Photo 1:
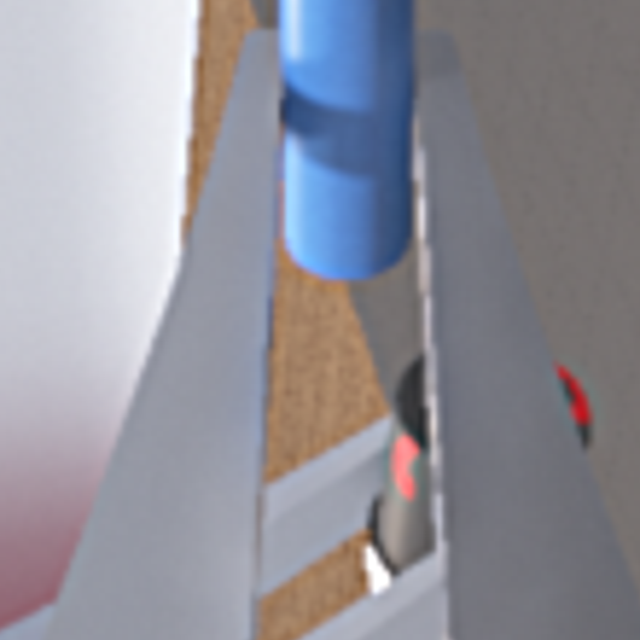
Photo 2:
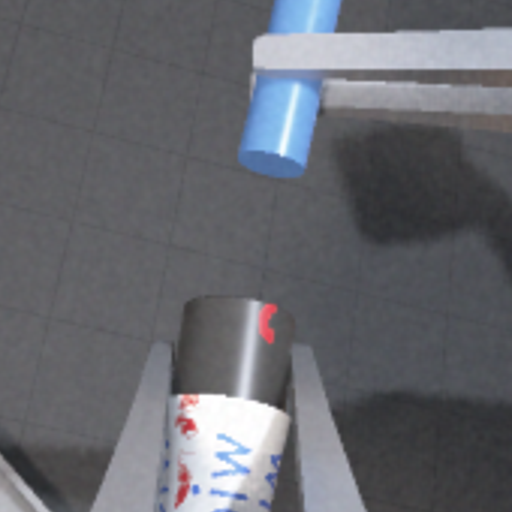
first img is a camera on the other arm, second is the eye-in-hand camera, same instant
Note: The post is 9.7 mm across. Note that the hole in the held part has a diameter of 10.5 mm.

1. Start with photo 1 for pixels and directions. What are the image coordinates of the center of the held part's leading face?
(492, 405)

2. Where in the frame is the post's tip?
(349, 233)

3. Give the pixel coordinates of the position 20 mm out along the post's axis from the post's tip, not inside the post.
(349, 410)

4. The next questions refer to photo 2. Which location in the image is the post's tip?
(270, 164)

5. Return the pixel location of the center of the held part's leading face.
(239, 313)

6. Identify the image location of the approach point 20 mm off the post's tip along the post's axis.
(240, 299)

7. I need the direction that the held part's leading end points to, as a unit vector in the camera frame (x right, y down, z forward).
[0.14, -0.90, 0.42]

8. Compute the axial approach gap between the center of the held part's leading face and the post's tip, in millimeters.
19.4 mm

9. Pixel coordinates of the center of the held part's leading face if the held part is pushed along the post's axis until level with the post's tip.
(267, 190)

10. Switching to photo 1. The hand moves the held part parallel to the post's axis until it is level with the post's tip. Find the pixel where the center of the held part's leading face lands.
(501, 233)

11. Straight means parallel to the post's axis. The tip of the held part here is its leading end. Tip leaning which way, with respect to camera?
Away from the camera.

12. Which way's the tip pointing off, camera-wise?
Away from the camera.
